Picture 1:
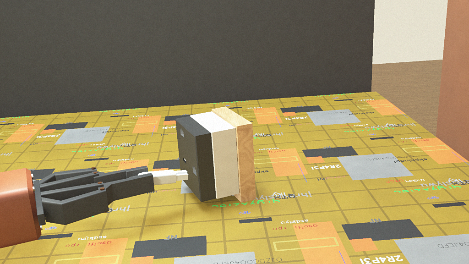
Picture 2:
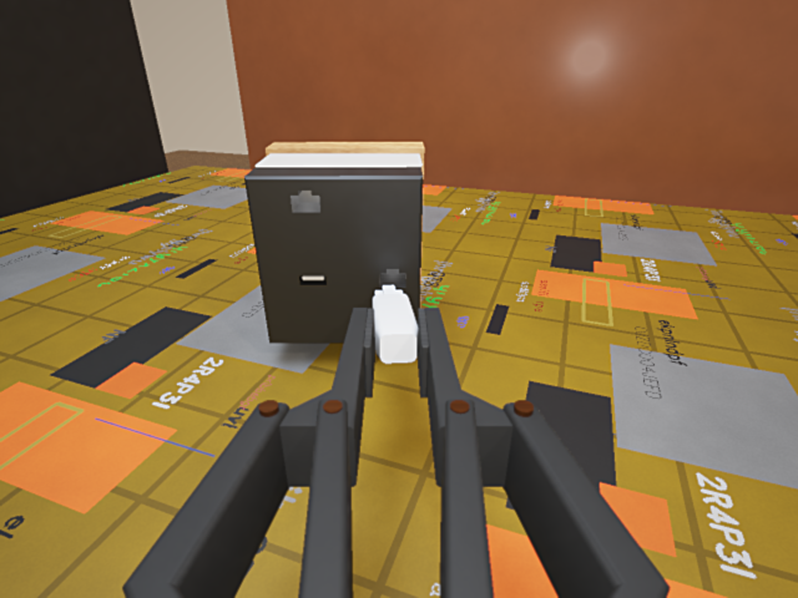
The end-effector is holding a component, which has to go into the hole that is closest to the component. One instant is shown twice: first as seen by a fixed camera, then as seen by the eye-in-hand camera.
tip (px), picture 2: [388, 297]
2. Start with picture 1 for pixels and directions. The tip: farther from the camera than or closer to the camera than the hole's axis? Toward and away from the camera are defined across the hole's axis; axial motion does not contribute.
farther
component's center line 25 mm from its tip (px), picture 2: [392, 316]
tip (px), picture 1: [186, 175]
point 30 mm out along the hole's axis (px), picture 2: [392, 312]
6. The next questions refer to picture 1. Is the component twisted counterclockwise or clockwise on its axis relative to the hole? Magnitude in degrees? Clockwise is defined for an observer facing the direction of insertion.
0°
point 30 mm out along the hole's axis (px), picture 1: [169, 176]
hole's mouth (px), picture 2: [392, 280]
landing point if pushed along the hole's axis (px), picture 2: [388, 287]
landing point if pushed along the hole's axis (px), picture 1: [194, 173]
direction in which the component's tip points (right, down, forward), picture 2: [-0.07, -0.31, 0.95]
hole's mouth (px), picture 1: [194, 171]
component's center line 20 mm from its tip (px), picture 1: [170, 176]
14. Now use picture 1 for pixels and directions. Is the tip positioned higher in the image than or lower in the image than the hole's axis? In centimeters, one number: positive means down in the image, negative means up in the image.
0.26
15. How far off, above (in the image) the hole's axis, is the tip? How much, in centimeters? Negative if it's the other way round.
-0.26
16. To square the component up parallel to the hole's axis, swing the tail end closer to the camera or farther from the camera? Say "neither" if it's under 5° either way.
farther
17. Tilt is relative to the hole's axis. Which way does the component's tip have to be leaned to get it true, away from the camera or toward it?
Toward
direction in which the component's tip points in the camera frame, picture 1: [0.88, -0.04, 0.48]
